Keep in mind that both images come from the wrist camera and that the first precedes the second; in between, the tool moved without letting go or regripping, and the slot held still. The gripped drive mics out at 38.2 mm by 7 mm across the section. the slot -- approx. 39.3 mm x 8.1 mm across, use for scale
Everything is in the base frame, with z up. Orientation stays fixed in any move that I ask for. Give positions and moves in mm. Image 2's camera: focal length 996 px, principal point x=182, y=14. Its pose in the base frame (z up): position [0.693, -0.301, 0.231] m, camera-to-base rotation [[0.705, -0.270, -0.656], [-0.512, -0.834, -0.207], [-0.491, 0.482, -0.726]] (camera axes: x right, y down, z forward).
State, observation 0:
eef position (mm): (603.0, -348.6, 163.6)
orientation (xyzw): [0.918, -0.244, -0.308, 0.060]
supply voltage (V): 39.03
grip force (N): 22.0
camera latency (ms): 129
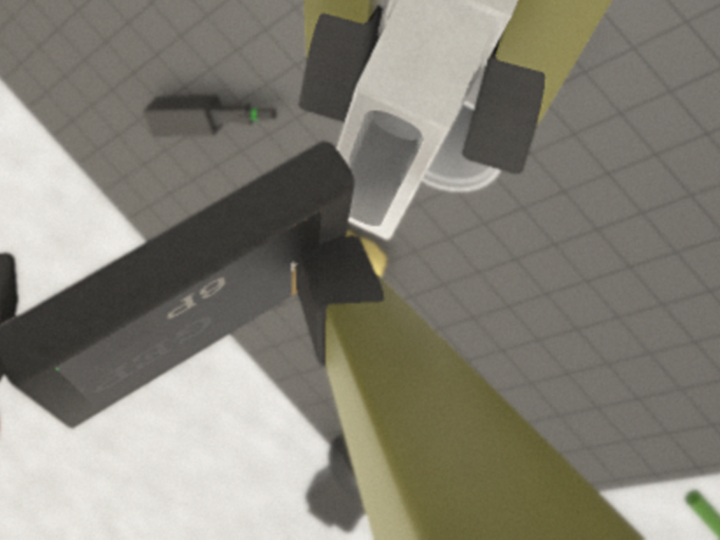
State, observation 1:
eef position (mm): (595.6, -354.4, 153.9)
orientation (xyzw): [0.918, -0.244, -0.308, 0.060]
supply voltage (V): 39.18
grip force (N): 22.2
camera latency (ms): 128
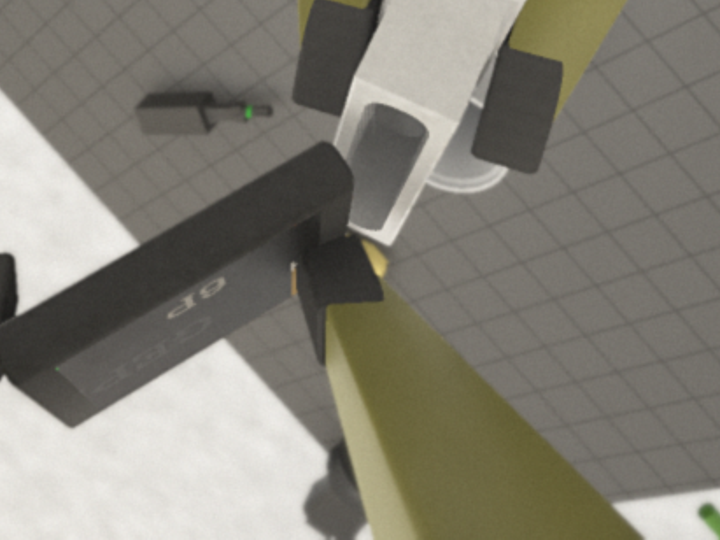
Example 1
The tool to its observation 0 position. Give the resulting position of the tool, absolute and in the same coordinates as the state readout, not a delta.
(603.0, -348.6, 163.6)
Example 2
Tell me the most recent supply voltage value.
39.18 V
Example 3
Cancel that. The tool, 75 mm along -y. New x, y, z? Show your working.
Now at (595.6, -354.4, 153.9)
Move by (0.0, -75.0, 0.0)
x: 595.6 + 0.0 = 595.6
y: -354.4 - 75.0 = -429.4
z: 153.9 + 0.0 = 153.9
So: (595.6, -429.4, 153.9)
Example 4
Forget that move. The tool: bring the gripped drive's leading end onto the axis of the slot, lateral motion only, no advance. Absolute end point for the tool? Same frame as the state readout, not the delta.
(601.3, -353.1, 155.8)
